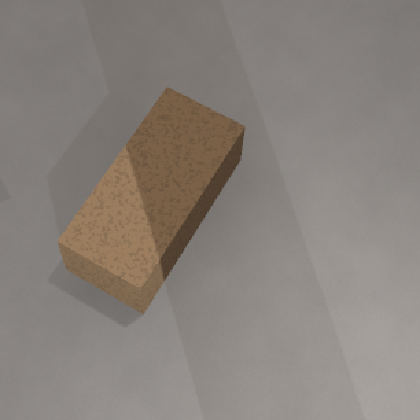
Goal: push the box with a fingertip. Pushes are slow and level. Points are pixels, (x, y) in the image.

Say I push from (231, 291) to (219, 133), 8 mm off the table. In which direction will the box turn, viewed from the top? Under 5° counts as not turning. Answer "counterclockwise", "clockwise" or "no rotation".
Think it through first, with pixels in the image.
In the image, it goes mostly up.
The center of mass is at (155, 197). Projected to the push's height, it's at (155, 205).
The push's line passes right of the center of mass.
Pushing up, right of the center of mass, turns it counterclockwise.
Answer: counterclockwise
